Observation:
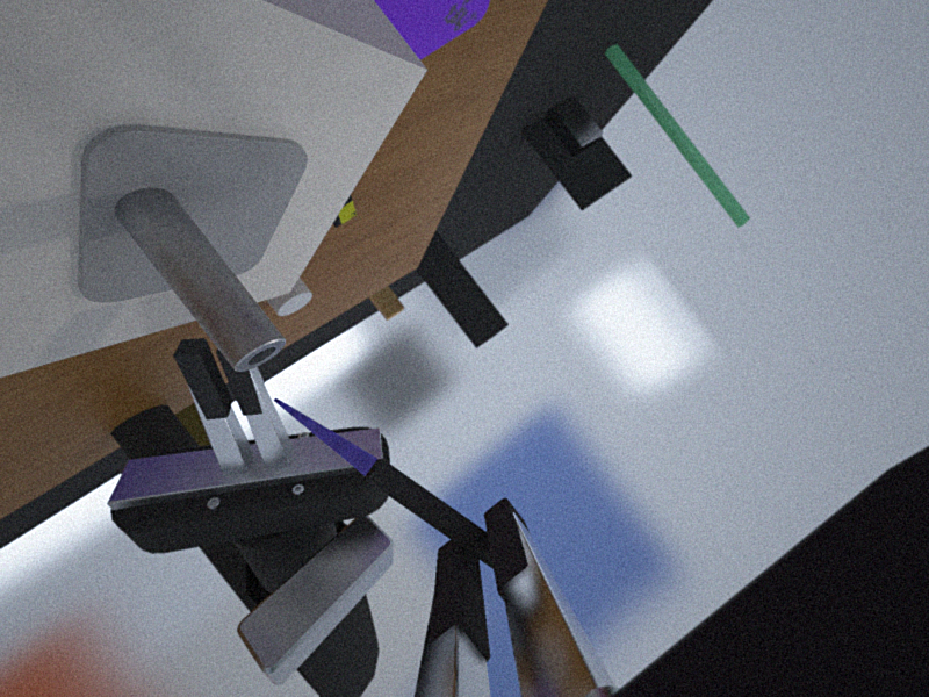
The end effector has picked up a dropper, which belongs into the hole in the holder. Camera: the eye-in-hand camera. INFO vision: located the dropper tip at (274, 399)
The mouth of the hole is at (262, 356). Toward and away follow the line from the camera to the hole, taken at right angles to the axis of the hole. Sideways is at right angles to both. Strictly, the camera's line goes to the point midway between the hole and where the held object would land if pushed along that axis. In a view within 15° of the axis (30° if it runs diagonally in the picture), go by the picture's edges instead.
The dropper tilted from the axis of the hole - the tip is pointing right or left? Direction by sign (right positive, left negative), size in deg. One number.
-16
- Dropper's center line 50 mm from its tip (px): (434, 511)
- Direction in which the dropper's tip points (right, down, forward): [-0.81, -0.58, -0.02]
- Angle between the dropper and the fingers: 91°
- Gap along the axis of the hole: 10.7 mm
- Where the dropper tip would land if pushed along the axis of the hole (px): (249, 366)
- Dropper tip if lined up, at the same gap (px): (287, 389)
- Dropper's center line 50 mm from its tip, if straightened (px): (394, 553)
